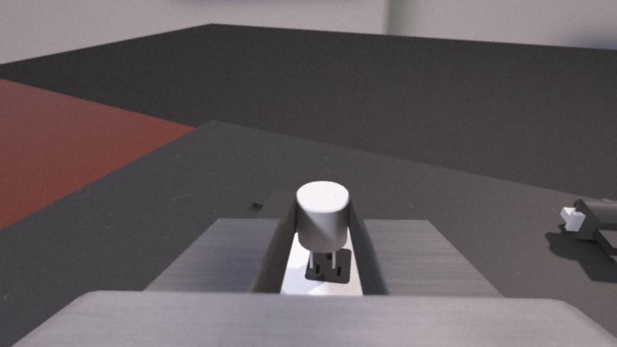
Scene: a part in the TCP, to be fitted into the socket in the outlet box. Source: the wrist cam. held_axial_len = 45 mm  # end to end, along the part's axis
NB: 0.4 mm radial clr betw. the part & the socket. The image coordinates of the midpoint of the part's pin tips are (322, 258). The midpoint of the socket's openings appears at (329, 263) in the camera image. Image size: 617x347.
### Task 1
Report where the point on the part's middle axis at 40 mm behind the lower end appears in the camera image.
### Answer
(322, 203)
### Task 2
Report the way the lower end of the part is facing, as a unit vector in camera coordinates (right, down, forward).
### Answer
[0.02, 0.85, 0.52]
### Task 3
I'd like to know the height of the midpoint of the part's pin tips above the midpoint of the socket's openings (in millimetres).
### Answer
6.6 mm
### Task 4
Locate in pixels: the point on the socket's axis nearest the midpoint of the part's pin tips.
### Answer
(329, 255)
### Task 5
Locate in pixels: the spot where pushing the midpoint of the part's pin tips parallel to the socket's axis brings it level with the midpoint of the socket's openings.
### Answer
(322, 266)
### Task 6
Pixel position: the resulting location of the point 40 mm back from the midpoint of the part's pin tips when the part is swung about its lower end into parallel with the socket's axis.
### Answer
(322, 203)
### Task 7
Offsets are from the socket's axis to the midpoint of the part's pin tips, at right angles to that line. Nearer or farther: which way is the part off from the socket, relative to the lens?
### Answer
Nearer
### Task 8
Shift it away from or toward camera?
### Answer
Away
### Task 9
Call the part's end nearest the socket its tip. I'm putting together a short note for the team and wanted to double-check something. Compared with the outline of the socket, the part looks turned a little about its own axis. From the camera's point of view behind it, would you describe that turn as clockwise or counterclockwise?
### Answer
Counterclockwise
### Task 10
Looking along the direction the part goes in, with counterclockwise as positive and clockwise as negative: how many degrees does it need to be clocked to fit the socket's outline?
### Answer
-7°
